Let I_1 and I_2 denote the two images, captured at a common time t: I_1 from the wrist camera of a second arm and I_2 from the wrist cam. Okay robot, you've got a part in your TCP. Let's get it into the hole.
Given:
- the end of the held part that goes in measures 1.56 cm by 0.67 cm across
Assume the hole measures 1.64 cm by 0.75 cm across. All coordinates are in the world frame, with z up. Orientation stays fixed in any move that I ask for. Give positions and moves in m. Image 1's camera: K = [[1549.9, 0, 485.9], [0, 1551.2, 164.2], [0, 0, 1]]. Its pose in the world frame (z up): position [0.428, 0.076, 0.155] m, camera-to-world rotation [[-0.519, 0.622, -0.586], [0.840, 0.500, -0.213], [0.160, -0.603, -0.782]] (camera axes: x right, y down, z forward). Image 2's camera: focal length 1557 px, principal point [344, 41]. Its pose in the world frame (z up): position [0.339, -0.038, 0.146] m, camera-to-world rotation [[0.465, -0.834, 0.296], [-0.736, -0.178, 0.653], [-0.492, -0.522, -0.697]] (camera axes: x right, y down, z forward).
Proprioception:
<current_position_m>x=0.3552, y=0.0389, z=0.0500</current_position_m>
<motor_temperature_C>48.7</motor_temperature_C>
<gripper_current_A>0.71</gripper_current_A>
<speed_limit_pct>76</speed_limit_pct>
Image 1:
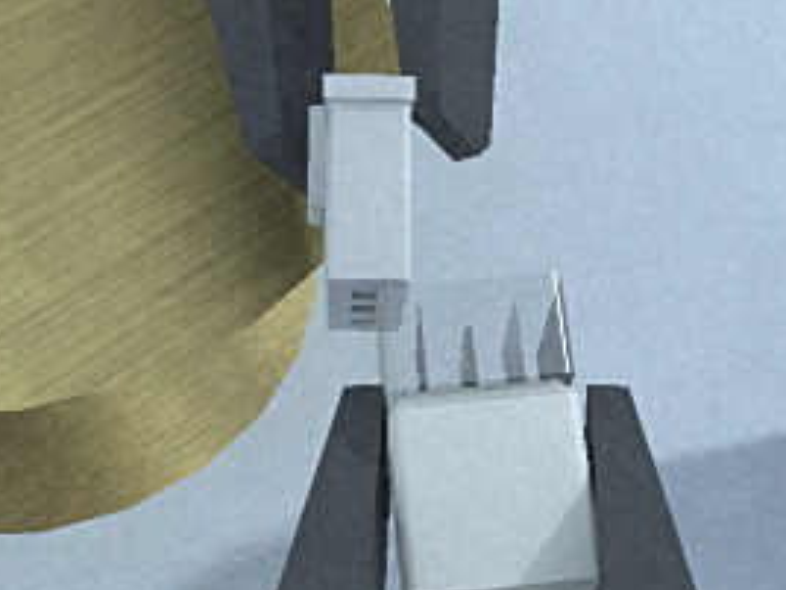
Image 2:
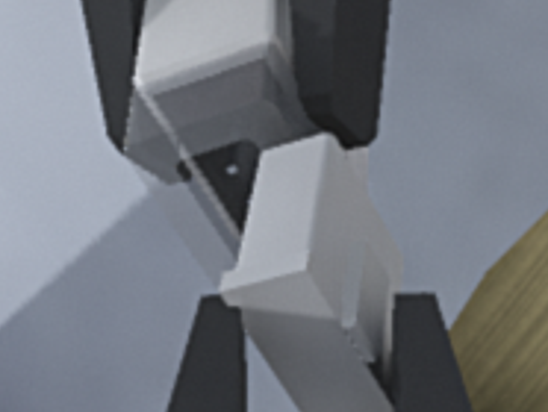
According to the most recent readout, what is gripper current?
0.71 A

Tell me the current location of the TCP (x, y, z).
x=0.3552, y=0.0389, z=0.0500

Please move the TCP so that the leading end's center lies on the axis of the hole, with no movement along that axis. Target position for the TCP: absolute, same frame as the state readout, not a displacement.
x=0.3504, y=0.0449, z=0.0510
